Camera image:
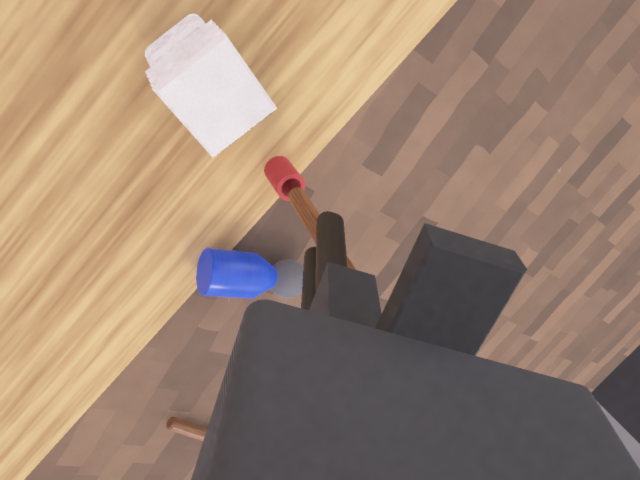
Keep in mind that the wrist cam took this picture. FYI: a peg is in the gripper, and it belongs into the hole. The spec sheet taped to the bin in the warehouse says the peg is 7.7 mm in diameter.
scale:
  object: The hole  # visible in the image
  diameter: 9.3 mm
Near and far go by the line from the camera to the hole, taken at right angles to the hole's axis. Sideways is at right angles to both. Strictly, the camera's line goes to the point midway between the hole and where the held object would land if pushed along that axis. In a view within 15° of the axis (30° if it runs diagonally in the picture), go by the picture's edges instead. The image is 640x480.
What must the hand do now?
It's lined up and straight, so slide it straight in.
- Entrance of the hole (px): (291, 187)
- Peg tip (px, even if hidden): (295, 193)
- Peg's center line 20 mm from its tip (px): (310, 217)
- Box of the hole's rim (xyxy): [281, 178, 301, 196]
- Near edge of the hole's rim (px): (286, 180)
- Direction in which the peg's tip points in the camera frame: [-0.34, -0.55, 0.76]
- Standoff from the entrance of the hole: 6 mm
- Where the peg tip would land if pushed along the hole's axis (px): (291, 187)
